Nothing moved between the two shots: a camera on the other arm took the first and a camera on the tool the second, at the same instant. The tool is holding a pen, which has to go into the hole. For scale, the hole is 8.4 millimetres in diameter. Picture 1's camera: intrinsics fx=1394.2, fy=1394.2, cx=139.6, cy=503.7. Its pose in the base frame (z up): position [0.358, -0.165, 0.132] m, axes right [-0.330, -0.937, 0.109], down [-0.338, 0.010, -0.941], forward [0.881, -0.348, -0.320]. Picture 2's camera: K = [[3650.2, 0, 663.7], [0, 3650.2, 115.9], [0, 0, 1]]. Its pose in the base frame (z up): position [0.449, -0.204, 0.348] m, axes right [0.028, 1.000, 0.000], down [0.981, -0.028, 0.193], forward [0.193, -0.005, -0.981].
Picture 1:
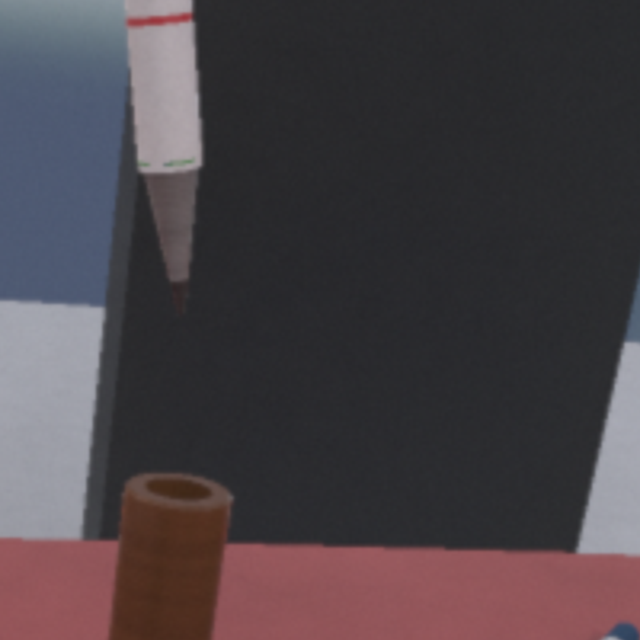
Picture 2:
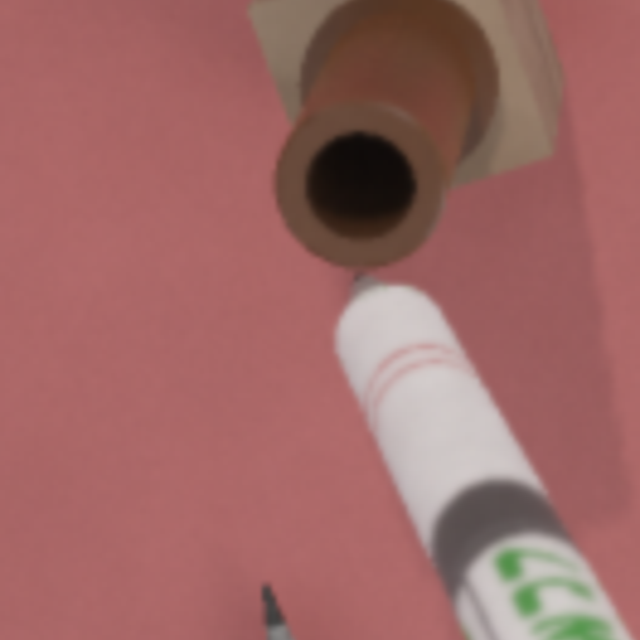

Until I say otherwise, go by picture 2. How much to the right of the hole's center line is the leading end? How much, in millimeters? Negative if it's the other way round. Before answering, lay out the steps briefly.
Leading end at (359, 277), hole at (360, 186)
Gap along the axis ≈ 21.0 mm
Pushed straight in, it lands at (382, 211)
Its miss has a component of 21.4 px to the right
Scale that way ≈ 13.31 px/mm
Offset = 21.4 / 13.31 = 1.6 mm
=> 1.6

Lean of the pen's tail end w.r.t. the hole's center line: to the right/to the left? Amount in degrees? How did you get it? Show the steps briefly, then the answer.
Leading end at (359, 277)
50 mm back along its center line: (466, 484)
If it were straight, that would be at (286, 487)
The difference has a component of 178.8 px to the right
At about 17.79 px/mm, that's 178.8 / 17.79 = 10.1 mm
Its tail end leans asin(10.1 / 50) = 12° that way, so its leading end points to the left
=> Right, 12°

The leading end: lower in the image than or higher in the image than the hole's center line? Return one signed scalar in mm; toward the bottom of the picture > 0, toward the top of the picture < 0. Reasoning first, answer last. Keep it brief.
Leading end at (359, 277), hole at (360, 186)
Gap along the axis ≈ 21.0 mm
Pushed straight in, it lands at (382, 211)
Its miss has a component of 25.4 px toward the bottom of the picture
Scale that way ≈ 13.01 px/mm
Offset = 25.4 / 13.01 = 2.0 mm
=> 2.0
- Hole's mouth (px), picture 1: (178, 488)
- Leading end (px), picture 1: (181, 314)
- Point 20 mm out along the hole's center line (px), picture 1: (199, 326)
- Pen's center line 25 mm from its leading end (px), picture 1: (165, 94)
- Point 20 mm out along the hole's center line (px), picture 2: (337, 246)
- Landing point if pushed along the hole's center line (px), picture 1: (161, 483)

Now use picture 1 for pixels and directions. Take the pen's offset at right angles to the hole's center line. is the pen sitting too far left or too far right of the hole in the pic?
too far left
